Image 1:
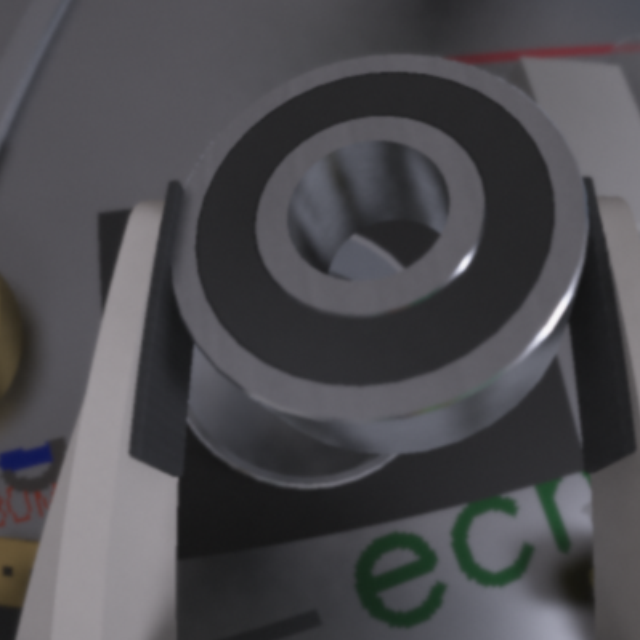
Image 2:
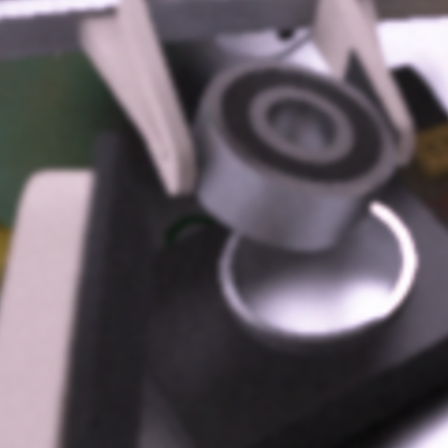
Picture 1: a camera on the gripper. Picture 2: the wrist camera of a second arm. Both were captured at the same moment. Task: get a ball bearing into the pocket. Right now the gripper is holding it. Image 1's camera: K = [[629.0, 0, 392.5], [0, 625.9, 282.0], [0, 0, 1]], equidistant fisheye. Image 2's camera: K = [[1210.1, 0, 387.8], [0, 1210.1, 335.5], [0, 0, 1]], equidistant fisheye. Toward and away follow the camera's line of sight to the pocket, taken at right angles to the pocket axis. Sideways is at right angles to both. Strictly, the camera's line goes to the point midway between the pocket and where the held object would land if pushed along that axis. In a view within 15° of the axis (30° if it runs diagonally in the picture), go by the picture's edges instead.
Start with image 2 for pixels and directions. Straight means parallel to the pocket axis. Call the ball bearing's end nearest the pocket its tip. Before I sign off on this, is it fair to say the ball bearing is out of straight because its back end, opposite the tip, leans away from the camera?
Yes
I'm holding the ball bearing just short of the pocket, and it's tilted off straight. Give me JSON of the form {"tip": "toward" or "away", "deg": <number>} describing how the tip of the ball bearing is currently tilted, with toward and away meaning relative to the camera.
{"tip": "toward", "deg": 2}
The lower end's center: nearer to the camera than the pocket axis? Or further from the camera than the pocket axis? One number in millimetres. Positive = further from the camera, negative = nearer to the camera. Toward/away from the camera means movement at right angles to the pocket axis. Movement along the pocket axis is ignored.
-2
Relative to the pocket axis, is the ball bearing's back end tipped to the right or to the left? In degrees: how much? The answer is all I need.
23 degrees right
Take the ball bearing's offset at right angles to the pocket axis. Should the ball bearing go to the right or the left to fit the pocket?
It should go to the right.
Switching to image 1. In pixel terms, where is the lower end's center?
(392, 277)
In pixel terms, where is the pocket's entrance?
(306, 346)
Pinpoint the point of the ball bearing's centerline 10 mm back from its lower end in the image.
(376, 232)
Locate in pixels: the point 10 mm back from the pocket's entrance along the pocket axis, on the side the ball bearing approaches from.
(314, 327)
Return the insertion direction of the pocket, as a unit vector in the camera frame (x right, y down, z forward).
[-0.24, 0.36, 0.90]
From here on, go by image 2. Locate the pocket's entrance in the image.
(317, 261)
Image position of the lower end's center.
(279, 177)
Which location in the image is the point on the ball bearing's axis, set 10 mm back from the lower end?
(294, 141)
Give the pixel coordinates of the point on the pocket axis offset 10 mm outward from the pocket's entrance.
(314, 230)
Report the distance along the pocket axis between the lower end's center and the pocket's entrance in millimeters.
29 mm
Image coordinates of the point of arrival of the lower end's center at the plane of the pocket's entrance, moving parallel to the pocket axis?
(291, 271)
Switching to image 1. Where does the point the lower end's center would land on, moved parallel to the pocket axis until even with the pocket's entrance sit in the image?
(347, 346)
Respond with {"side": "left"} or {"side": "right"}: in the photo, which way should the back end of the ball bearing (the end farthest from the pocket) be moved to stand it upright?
{"side": "right"}
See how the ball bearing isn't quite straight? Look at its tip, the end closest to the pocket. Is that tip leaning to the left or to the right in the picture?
Right
